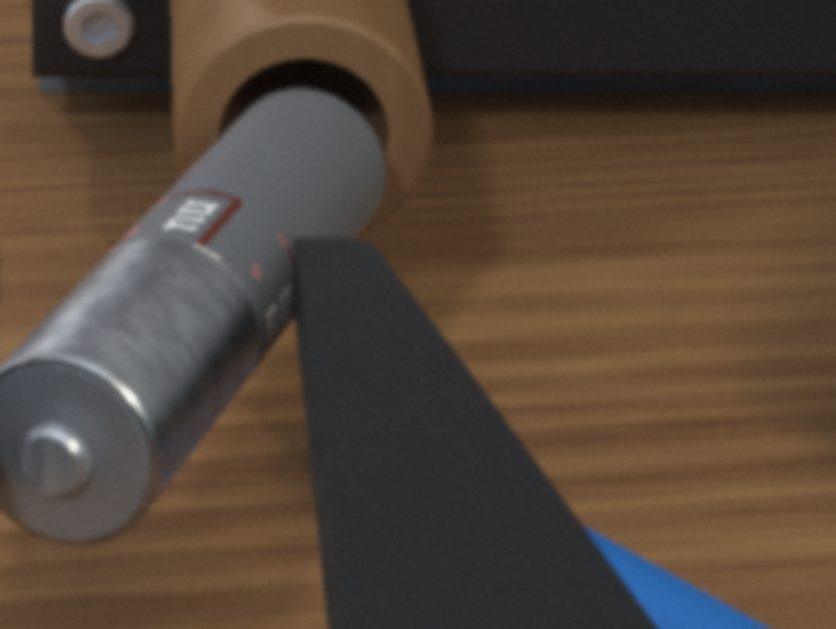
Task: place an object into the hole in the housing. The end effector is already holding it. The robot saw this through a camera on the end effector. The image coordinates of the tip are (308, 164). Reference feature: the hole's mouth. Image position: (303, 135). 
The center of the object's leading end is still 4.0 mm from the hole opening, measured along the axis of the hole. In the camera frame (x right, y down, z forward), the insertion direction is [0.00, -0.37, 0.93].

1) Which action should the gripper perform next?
Tilt the object's rear end 19° to the right and 8° away from the viewer, pivoting on its tip. Then guide it straight in.
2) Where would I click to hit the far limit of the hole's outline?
(312, 211)
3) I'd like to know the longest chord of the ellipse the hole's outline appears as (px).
170
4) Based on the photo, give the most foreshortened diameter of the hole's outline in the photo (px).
152
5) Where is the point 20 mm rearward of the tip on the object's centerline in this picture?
(210, 278)
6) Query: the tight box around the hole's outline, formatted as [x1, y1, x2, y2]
[219, 58, 388, 211]
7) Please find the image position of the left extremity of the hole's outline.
(219, 145)
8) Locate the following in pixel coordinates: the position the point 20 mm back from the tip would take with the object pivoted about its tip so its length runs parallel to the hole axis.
(327, 318)
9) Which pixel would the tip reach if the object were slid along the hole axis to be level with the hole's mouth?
(305, 137)
